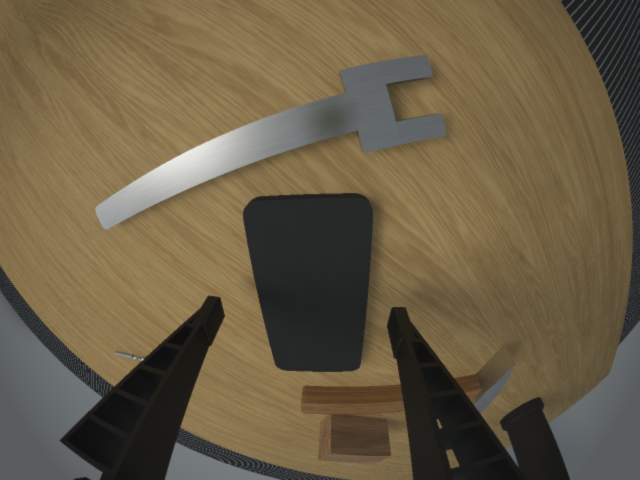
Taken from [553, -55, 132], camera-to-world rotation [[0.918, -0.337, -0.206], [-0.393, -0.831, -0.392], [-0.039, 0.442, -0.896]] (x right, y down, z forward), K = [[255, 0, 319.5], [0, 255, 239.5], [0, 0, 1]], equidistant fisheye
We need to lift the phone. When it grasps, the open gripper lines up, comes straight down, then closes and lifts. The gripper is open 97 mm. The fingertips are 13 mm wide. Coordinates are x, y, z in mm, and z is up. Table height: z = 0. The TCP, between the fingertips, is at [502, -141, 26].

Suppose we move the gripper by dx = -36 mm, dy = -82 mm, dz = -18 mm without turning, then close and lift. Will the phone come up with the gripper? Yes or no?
No

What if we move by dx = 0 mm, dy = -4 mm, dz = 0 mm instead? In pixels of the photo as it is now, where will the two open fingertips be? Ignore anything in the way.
[227, 312] and [390, 321]

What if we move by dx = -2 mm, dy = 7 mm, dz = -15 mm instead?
[222, 284] and [378, 293]

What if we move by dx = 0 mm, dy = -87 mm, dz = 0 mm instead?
[290, 385] and [412, 385]
